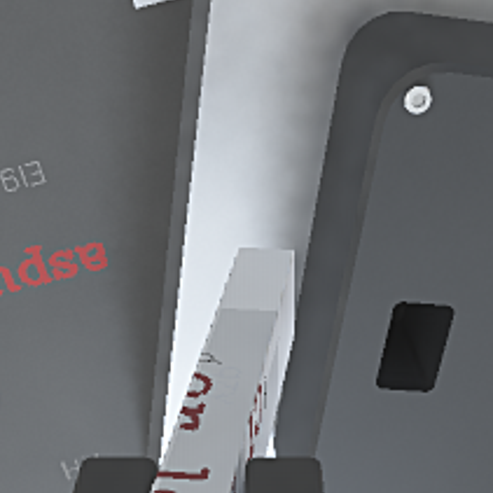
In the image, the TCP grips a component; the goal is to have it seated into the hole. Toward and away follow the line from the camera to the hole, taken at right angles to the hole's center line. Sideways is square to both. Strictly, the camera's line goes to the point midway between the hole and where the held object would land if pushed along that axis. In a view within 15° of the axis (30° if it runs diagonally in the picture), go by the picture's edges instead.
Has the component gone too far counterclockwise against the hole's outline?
Yes

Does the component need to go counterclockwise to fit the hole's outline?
No

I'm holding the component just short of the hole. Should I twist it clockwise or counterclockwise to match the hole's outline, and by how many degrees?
Clockwise, 8.8 degrees.

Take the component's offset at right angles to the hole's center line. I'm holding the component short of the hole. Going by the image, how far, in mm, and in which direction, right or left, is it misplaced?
20 mm, left

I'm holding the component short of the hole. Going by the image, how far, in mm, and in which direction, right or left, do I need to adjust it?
20 mm, right

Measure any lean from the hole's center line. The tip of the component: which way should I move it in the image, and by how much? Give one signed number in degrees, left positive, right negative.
13.3°

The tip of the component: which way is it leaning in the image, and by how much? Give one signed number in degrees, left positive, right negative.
-13.3°

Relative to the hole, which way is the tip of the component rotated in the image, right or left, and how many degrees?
Right, 13.3 degrees

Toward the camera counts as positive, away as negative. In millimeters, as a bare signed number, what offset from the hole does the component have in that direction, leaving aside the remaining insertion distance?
26

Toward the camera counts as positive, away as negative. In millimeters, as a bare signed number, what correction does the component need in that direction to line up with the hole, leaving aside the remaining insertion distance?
-26

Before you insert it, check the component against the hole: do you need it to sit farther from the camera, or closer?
Farther
